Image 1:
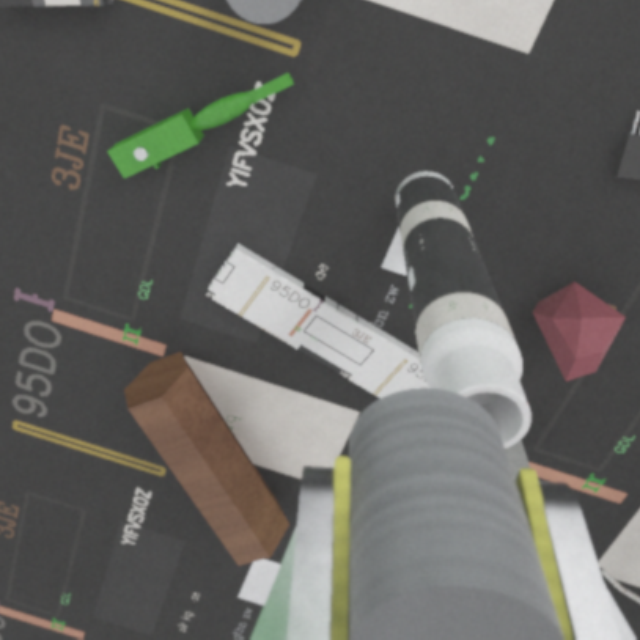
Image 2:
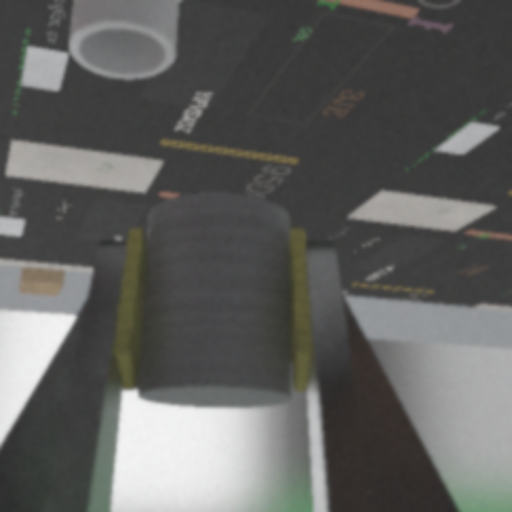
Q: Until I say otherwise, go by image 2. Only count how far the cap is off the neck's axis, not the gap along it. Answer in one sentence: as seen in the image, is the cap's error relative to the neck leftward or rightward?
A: Its error is rightward.
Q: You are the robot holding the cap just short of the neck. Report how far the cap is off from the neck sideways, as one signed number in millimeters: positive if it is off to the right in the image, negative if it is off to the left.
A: +16.5 mm
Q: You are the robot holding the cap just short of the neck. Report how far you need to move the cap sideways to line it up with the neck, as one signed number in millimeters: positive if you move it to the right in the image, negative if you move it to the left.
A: -16.5 mm
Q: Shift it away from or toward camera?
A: Toward
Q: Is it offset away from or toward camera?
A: Away
